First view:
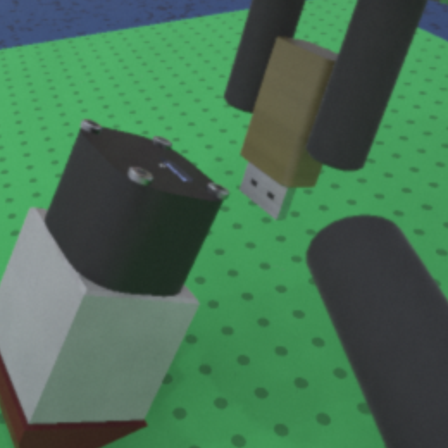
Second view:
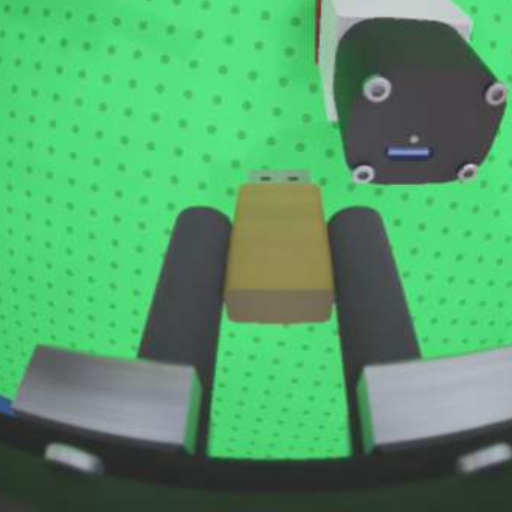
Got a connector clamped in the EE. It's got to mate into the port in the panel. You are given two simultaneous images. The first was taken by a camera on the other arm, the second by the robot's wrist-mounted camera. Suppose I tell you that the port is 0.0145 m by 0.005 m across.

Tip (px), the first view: (264, 205)
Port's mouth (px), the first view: (177, 169)
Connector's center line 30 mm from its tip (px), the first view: (304, 85)
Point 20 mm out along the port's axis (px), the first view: (205, 105)
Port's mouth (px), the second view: (409, 154)
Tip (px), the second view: (279, 176)
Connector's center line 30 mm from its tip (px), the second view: (279, 271)
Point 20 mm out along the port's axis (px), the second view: (429, 211)
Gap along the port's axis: 8 mm
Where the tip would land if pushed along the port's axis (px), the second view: (279, 153)
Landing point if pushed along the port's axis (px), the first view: (249, 235)

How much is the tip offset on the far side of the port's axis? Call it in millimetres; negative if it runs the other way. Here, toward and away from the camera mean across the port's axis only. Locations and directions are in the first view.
-25

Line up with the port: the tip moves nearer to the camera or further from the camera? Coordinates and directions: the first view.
Further

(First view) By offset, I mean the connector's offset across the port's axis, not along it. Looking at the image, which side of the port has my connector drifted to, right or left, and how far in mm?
Right, 23 mm

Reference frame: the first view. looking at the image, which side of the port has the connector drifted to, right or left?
right

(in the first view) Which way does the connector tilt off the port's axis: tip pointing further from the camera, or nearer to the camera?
Further

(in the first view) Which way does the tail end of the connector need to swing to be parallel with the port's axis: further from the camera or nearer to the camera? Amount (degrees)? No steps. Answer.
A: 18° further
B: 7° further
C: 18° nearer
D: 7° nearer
B

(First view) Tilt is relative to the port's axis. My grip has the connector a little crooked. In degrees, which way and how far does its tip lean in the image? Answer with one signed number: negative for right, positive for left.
-7°

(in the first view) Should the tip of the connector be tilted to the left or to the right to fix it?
The tip should be tilted to the left.
